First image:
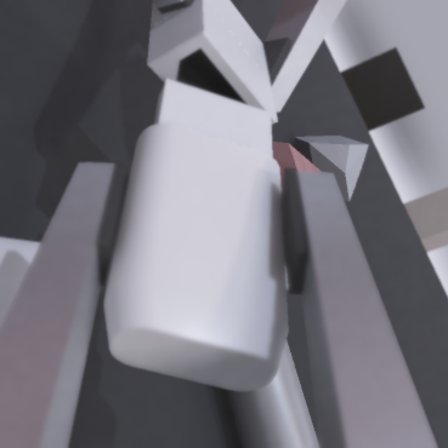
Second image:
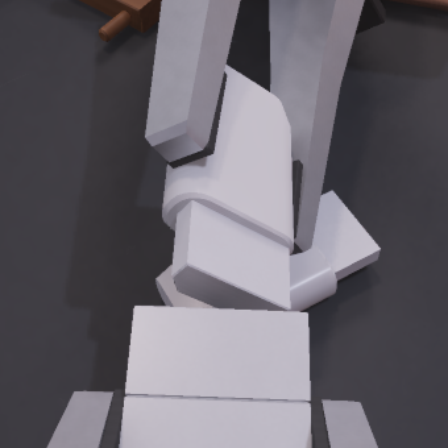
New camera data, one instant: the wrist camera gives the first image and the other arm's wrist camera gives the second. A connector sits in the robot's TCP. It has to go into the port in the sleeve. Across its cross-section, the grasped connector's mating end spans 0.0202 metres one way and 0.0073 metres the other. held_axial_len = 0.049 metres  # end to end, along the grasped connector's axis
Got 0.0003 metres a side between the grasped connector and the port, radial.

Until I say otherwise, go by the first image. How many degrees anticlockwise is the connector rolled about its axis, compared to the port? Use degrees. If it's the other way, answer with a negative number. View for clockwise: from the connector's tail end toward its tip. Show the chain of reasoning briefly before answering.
Across its tip, its midline runs from [160, 92] to [262, 125]
Matched to the port, that would run from [179, 72] to [241, 143]
So it's rolled about 35° anticlockwise
=> 35

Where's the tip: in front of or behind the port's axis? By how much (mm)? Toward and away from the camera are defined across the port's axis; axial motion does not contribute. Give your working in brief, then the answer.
The first image: tip at [212, 109], port at [214, 95]
The second image: tip at [227, 298], port at [220, 326]
Let g be the gap along the axis, d the offset away from the first image's camera, and s the offset to the right in the first image
s ≈ -0.7 mm
In the first image it looks 2.5 mm out along the axis: 0.58 g + 0.81 d = 2.5
In the second image it looks 4.5 mm out along the axis: 0.9 g - 0.23 d + 0.37 s = 4.5
Solving: g = 5.1 mm, d = -0.6 mm
=> In front, 0.6 mm

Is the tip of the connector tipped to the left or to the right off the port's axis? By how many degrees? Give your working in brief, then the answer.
Tip at [212, 109]
30 mm back along its center line: [202, 239]
If it were straight, that would be at [219, 232]
The difference has a component of 17.3 px to the left
At about 6.84 px/mm, that's 17.3 / 6.84 = 2.5 mm
Its tail end leans asin(2.5 / 30) = 5° that way, so its tip points to the right
=> Right, 5°

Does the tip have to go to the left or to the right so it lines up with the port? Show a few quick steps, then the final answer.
Tip at [212, 109], port at [214, 95]
Gap along the axis ≈ 5.2 mm
Pushed straight in, it lands at [211, 93]
Its miss has a component of 3.5 px to the left
Scale that way ≈ 5.24 px/mm
Offset = 3.5 / 5.24 = 0.7 mm
=> Right

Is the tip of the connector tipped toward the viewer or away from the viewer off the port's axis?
Toward

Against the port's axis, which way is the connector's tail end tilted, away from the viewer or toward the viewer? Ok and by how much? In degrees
Away, 3°
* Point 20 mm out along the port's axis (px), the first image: [219, 165]
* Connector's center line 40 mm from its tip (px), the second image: [233, 124]
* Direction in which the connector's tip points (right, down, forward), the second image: [-0.02, 0.84, -0.55]
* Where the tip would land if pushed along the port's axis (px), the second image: [226, 327]

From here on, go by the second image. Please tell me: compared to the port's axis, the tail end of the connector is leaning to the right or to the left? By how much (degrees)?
0°

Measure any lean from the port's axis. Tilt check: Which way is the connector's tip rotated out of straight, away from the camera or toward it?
The tip is rotated 6° toward the camera.

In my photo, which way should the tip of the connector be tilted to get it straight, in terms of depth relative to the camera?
Away from the camera

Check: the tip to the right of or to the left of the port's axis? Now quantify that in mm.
Right, 0.8 mm

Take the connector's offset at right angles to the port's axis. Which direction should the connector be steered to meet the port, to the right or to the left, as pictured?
It should be steered to the left.
